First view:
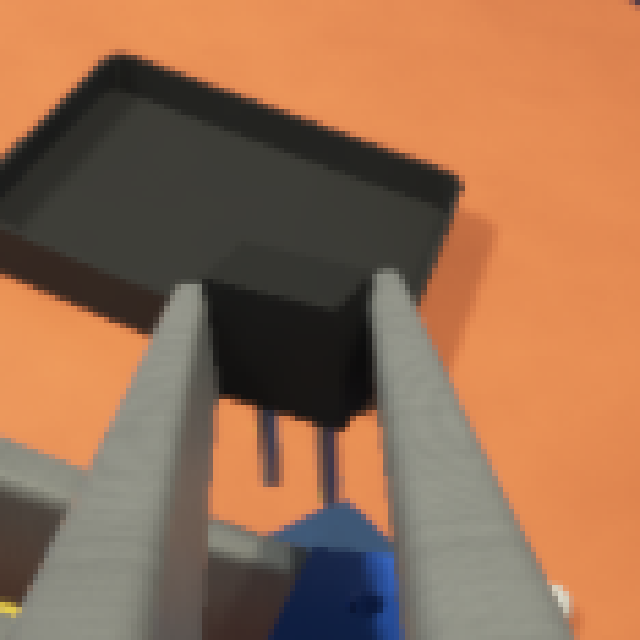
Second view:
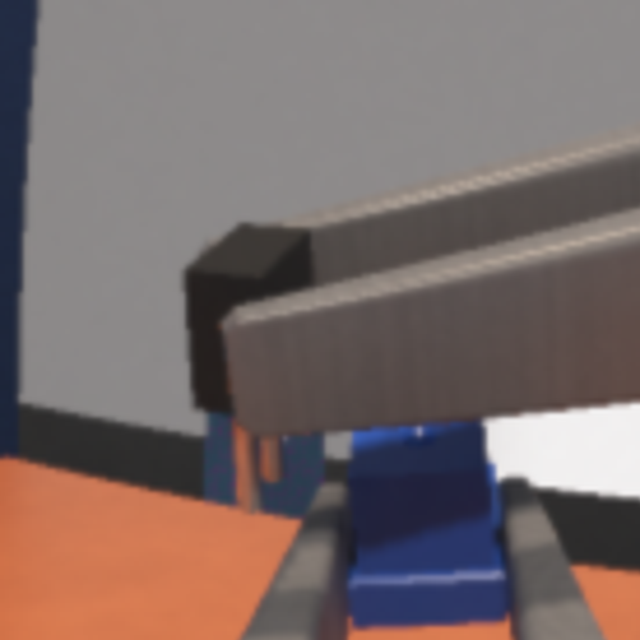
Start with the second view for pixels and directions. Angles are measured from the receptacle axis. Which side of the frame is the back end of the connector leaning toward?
Right
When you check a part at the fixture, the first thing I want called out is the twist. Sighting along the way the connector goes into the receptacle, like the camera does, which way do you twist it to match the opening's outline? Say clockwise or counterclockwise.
counterclockwise
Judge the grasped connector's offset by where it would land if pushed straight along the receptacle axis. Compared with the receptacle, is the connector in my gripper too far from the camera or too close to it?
It's too close to the camera.
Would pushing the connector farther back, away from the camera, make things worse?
No
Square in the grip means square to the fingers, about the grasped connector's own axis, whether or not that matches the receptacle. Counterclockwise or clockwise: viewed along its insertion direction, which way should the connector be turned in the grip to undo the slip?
It should be turned counterclockwise in the grip.
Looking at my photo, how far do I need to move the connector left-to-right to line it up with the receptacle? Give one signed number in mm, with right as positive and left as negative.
+20.6 mm
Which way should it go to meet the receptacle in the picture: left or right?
Right
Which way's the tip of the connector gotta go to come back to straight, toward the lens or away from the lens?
Away
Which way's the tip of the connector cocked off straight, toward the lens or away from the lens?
Toward
